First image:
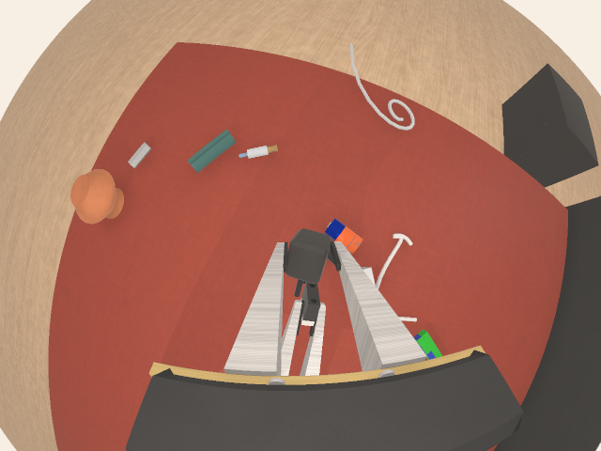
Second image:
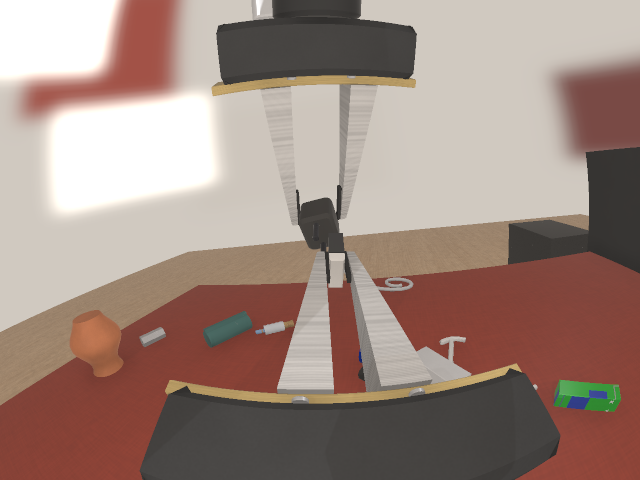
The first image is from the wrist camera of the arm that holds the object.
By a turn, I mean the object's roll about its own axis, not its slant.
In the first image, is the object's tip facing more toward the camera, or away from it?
away
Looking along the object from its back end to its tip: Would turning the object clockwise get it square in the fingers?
no
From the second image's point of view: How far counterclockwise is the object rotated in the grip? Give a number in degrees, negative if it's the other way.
16
